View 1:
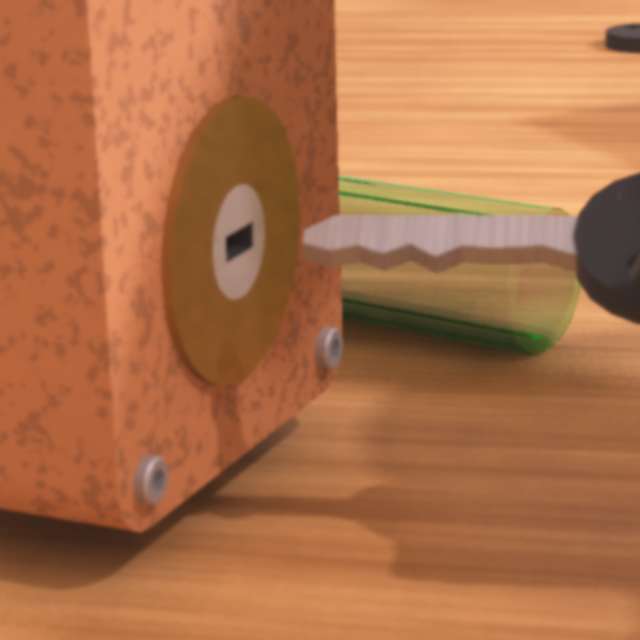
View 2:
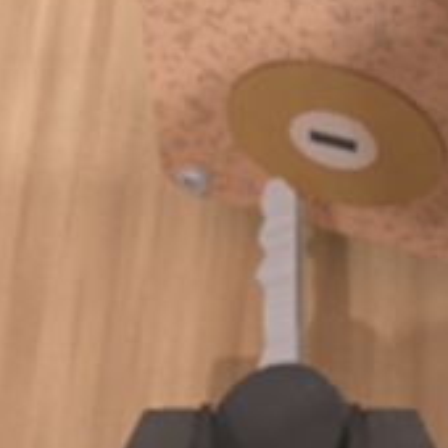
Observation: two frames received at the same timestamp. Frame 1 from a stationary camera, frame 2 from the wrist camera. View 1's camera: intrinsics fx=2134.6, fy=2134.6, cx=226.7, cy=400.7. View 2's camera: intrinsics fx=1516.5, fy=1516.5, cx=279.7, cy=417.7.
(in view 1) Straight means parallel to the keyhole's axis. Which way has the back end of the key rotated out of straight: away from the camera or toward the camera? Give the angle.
Away from the camera, 16°
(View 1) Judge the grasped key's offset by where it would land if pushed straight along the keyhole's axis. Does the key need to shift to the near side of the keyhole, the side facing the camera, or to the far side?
far
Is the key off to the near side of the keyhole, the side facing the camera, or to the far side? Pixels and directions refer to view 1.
near
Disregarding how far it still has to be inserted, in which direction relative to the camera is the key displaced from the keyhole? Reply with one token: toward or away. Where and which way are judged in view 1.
toward
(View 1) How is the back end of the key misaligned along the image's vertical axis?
Tilted up
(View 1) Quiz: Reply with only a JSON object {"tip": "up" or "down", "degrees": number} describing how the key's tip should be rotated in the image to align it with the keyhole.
{"tip": "up", "degrees": 5}
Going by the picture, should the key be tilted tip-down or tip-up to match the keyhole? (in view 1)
tip-up
